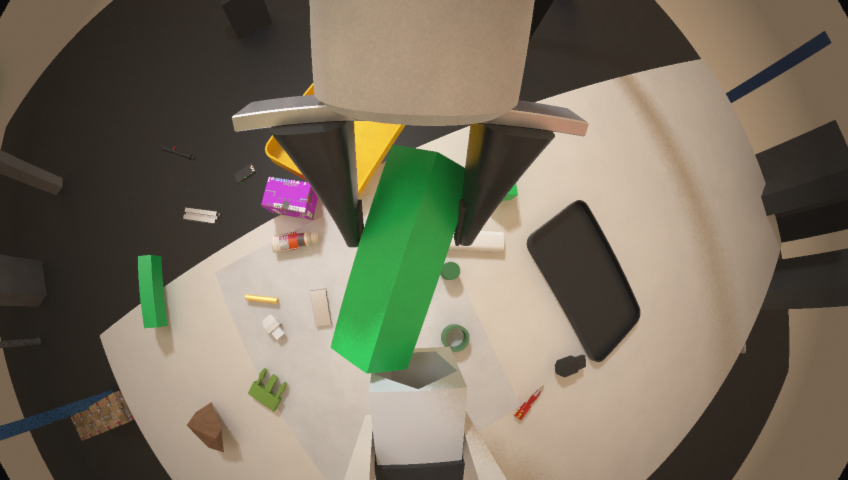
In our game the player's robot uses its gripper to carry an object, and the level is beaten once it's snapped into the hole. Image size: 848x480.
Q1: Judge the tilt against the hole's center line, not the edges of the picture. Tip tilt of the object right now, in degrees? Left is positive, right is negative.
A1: +18°

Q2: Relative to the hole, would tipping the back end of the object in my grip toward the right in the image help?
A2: No

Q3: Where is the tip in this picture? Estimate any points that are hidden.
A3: x=369, y=353

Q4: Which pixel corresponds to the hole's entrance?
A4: x=415, y=366

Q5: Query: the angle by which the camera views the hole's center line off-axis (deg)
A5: 61 deg

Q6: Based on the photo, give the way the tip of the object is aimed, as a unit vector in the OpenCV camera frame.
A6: [-0.31, 0.95, 0.05]

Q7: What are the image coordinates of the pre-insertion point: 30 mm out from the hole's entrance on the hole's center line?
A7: x=414, y=310

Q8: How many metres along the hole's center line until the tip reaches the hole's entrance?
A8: 0.0070 m

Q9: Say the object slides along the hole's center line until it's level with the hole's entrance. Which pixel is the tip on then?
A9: x=370, y=365
